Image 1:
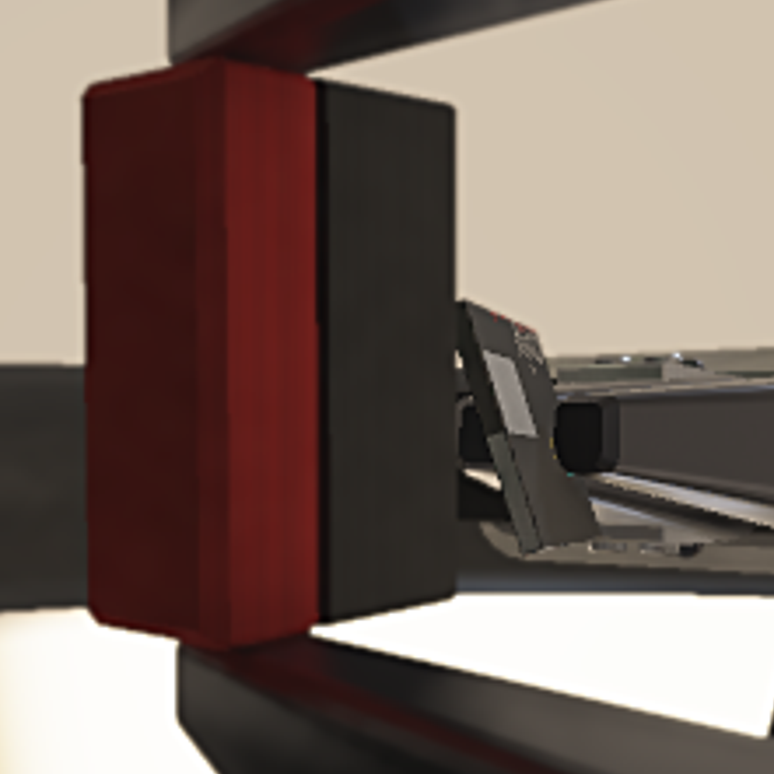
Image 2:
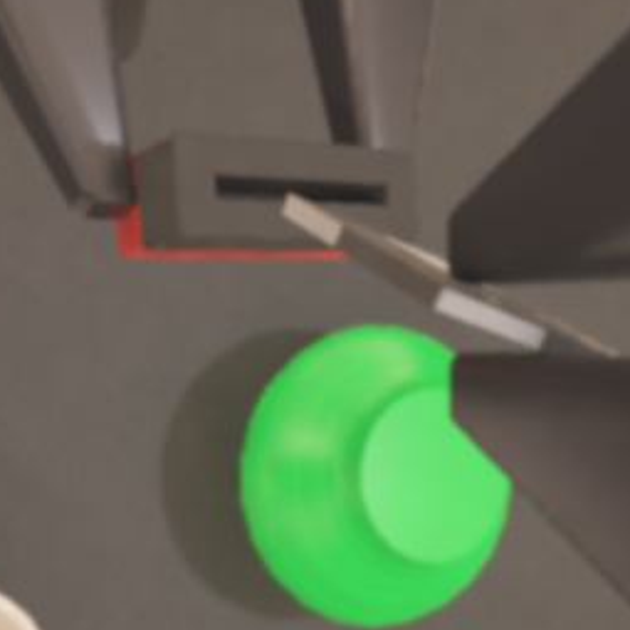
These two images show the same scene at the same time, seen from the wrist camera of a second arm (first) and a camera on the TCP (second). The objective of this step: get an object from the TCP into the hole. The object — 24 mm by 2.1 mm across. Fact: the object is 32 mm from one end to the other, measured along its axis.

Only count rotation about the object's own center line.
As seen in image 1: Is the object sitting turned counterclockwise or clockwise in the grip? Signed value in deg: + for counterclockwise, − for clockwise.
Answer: 18
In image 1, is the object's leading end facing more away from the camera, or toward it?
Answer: toward
